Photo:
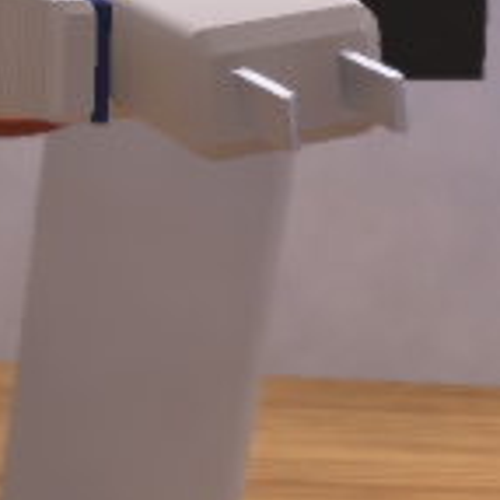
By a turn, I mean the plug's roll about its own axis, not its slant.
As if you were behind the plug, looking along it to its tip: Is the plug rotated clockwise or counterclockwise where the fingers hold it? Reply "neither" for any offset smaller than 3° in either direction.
clockwise
